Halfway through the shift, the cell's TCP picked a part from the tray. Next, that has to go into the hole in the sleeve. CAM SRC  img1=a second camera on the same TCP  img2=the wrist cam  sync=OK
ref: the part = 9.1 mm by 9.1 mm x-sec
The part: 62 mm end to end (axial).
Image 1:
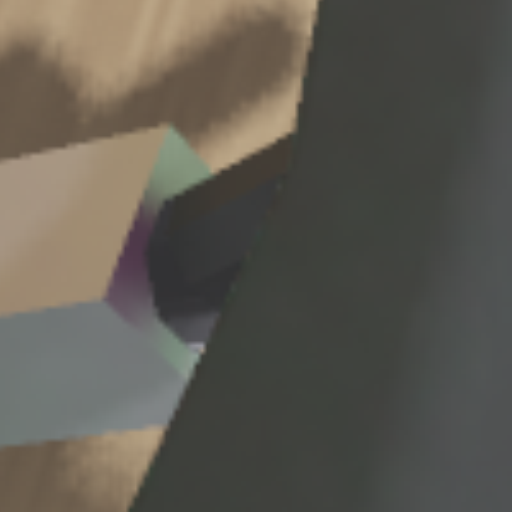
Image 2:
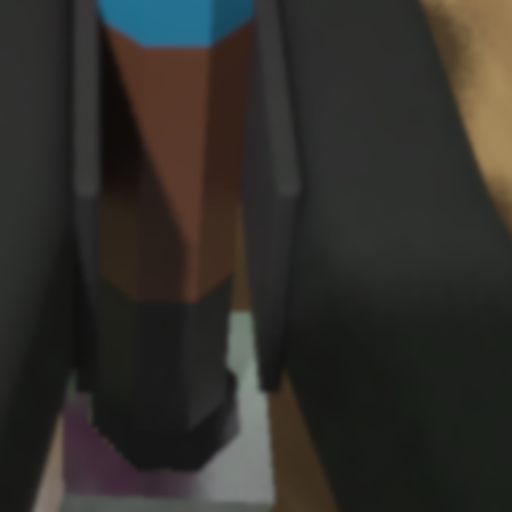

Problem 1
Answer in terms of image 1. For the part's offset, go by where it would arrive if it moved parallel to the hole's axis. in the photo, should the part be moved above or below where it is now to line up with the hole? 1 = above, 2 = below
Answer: 2
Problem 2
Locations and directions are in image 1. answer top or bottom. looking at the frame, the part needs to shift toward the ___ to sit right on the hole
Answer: bottom
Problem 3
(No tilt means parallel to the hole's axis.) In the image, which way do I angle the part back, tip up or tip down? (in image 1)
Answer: Tip up
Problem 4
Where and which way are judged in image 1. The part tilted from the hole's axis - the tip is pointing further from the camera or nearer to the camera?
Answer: nearer
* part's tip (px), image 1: (213, 253)
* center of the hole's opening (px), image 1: (198, 270)
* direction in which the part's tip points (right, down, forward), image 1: [-0.82, 0.45, 0.36]
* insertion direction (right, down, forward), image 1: [-0.86, 0.21, 0.46]
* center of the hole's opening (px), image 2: (164, 400)
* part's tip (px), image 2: (159, 379)
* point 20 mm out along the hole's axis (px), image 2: (216, 258)
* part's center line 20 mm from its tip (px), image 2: (167, 174)
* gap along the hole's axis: 1 mm
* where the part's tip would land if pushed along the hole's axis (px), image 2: (155, 389)
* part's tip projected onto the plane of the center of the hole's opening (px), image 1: (196, 256)
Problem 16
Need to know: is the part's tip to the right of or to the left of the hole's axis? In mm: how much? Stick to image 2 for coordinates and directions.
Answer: left, 1 mm
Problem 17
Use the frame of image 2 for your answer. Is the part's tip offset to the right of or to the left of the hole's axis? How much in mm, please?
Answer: left, 1 mm
